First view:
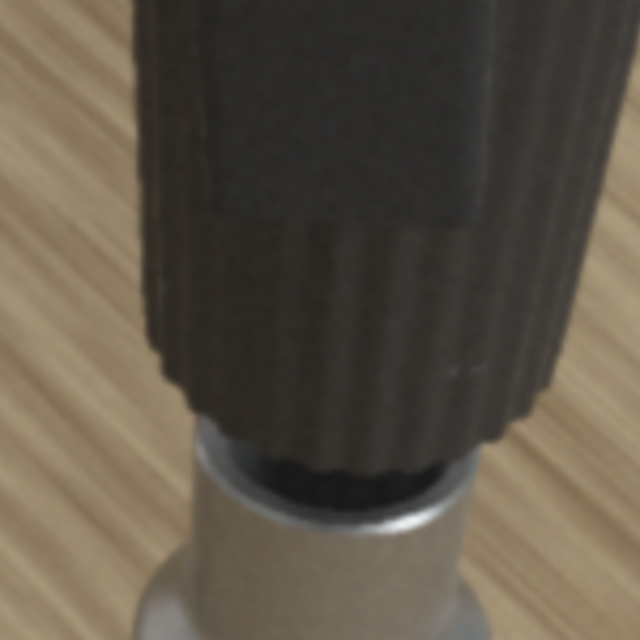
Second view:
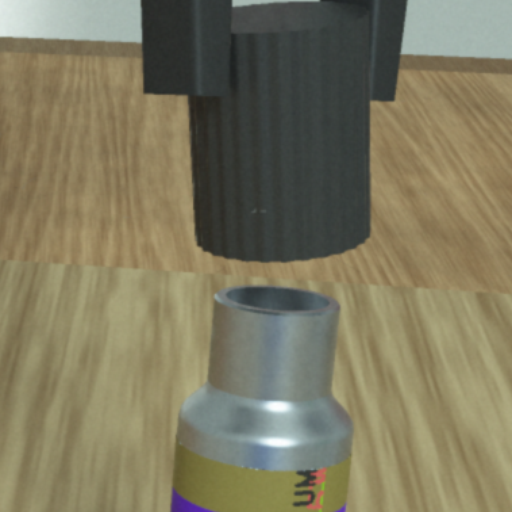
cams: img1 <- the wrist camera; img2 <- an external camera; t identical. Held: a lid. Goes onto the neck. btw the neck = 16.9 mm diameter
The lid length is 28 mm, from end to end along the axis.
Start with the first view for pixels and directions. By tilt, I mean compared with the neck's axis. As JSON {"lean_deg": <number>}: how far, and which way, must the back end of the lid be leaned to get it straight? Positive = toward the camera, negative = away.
{"lean_deg": -10}
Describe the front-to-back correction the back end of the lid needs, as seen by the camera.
Leaning away from the camera
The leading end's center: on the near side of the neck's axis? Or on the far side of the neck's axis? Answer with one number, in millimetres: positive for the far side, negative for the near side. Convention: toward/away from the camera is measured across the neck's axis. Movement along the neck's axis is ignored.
-0.4
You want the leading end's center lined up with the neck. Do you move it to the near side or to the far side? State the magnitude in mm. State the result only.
far side, 0.4 mm
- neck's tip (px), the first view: (337, 432)
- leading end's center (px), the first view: (354, 313)
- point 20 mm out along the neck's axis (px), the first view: (374, 112)
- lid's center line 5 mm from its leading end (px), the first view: (361, 242)
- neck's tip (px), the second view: (277, 298)
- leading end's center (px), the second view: (282, 235)
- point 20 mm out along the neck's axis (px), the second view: (292, 148)
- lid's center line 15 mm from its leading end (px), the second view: (279, 122)
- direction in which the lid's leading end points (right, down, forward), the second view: [0.08, 0.92, 0.39]
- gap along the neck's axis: 8.6 mm
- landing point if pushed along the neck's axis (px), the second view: (276, 299)
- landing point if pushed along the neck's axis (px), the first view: (340, 437)
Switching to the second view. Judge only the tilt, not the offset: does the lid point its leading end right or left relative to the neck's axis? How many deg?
right, 7°
